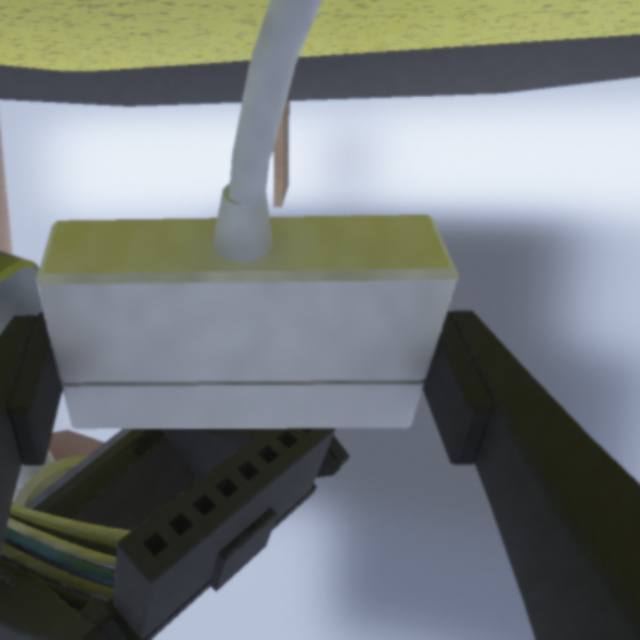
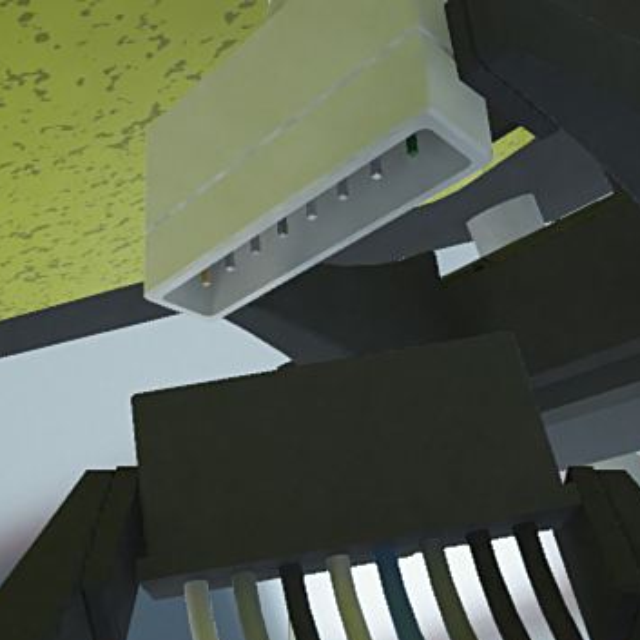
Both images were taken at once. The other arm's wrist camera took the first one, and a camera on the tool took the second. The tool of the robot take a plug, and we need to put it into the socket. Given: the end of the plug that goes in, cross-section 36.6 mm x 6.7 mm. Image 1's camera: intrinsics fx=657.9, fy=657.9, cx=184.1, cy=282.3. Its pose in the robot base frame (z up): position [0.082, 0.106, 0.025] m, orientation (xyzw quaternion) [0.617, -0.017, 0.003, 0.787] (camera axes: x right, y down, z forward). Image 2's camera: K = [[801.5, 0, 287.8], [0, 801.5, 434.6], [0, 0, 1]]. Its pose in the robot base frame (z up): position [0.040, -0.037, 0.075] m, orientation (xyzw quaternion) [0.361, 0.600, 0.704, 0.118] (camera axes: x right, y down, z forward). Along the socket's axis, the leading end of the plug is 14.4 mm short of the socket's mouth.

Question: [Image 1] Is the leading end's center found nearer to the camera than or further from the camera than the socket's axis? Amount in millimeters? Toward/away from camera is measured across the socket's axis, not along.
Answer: 2.5 mm nearer
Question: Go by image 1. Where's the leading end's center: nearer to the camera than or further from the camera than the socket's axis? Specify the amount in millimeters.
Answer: 2.5 mm nearer
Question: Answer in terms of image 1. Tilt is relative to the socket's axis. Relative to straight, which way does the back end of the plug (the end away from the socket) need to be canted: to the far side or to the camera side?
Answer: Far side
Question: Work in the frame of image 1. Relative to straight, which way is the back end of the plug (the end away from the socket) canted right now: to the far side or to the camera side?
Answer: Camera side
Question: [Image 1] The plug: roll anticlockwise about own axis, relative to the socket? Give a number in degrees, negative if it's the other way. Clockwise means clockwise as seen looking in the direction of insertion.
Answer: -44
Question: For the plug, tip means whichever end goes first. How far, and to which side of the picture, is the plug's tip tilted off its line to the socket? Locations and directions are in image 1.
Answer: 8° to the right
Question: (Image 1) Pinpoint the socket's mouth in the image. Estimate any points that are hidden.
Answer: (237, 396)
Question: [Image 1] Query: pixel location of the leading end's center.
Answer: (237, 478)
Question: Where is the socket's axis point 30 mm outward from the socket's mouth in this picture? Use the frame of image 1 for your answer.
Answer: (233, 520)
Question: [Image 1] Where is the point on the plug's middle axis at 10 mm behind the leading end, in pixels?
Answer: (226, 518)
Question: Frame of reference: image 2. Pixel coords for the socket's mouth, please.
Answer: (297, 239)
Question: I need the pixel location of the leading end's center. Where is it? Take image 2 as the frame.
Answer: (322, 376)
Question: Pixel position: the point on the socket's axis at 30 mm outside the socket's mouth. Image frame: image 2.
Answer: (315, 530)
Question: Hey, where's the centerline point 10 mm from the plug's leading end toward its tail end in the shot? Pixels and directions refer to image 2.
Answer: (342, 471)
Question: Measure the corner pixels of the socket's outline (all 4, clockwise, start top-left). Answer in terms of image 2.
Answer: (159, 298), (425, 125), (475, 163), (209, 318)
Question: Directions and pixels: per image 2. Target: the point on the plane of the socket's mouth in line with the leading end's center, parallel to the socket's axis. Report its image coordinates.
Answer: (314, 248)
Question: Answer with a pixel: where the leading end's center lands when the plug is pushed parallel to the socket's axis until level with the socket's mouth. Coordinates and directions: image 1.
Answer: (239, 412)
